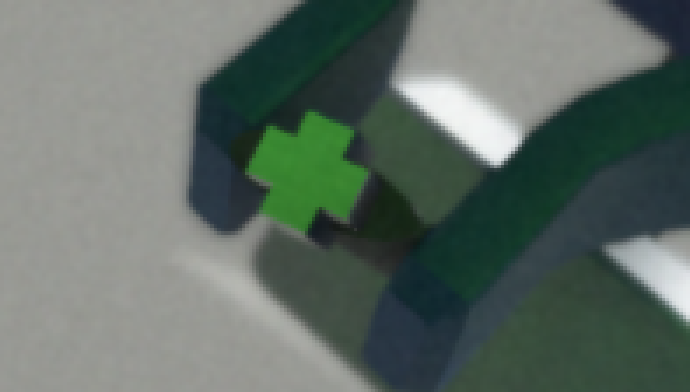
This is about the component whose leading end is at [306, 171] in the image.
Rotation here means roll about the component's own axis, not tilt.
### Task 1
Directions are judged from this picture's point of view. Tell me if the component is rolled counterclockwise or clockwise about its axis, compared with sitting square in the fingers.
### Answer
counterclockwise
